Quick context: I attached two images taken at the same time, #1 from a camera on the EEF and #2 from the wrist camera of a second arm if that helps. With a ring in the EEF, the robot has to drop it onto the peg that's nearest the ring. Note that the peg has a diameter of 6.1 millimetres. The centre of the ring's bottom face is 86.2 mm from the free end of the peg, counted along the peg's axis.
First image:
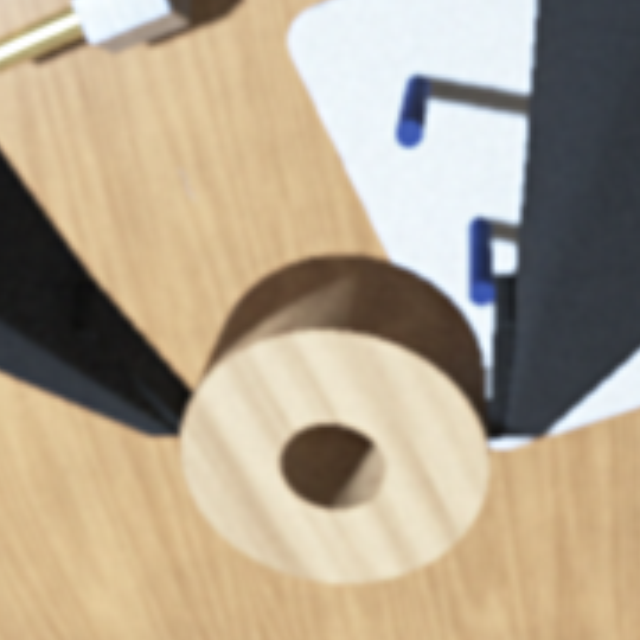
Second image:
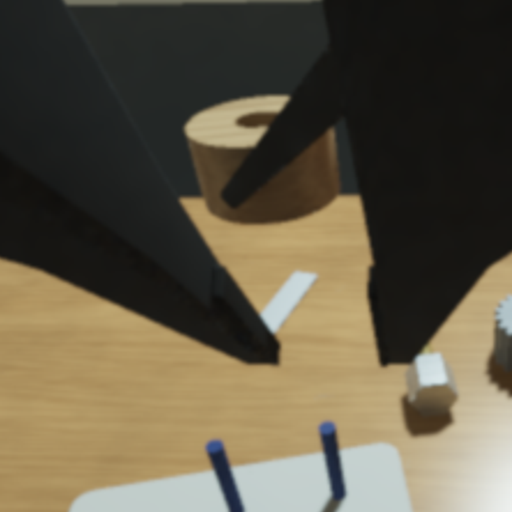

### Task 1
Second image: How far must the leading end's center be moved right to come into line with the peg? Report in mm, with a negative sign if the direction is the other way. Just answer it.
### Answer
3.0
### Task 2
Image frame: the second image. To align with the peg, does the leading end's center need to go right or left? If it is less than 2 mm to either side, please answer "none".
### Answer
right
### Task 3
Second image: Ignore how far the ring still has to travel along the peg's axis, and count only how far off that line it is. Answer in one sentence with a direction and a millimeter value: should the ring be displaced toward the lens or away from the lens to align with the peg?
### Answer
It should be displaced 5.0 mm toward the lens.
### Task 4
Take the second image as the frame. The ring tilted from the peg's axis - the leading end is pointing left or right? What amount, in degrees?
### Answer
0°
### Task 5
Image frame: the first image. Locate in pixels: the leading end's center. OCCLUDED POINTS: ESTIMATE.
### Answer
(349, 377)
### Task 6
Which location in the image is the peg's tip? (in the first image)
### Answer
(409, 135)
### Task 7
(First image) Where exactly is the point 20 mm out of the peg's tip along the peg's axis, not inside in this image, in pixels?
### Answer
(403, 168)
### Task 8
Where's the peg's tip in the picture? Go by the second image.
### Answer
(327, 427)
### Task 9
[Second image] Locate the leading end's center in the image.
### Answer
(273, 194)
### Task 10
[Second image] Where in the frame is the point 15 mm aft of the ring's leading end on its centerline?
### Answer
(263, 139)
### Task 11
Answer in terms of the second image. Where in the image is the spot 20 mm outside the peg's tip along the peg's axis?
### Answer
(319, 385)
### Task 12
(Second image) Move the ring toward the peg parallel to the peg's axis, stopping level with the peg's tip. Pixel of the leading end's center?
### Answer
(316, 419)
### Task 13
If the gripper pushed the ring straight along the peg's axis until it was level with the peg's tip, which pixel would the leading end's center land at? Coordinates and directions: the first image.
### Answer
(393, 157)
